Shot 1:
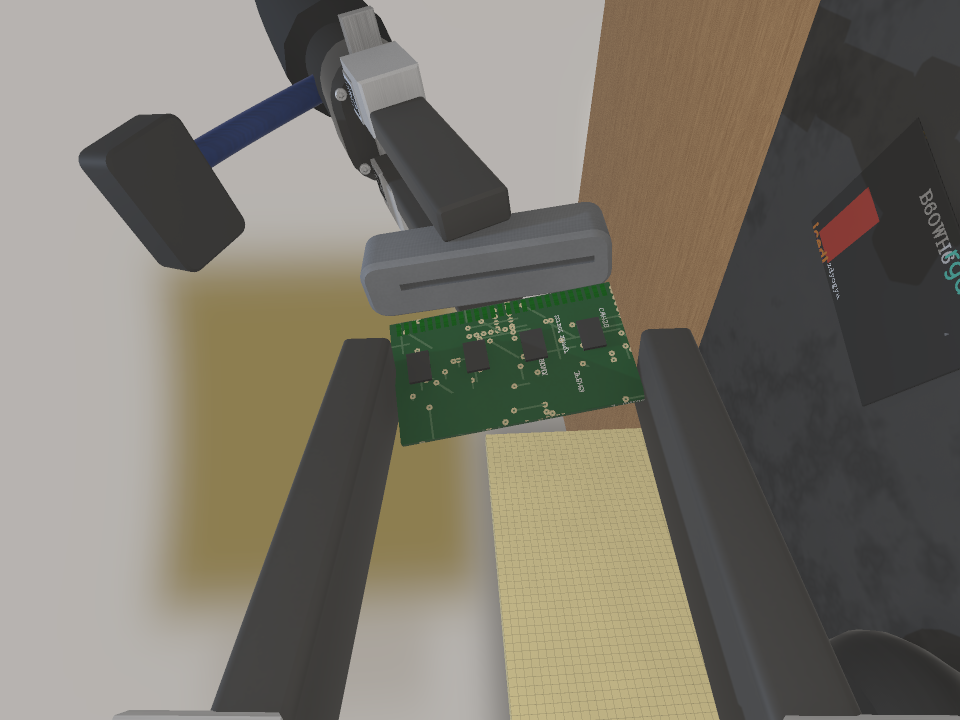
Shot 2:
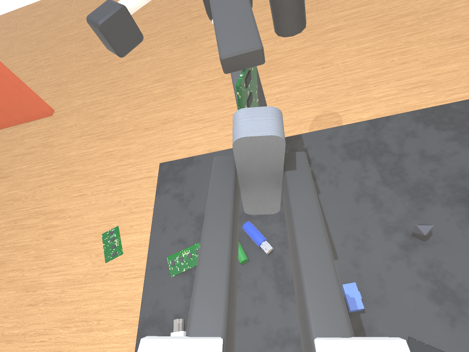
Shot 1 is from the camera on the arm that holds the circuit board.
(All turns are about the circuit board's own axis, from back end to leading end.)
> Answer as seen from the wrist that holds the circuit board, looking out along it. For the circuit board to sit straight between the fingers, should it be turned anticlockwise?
no
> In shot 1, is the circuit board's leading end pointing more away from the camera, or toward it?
away
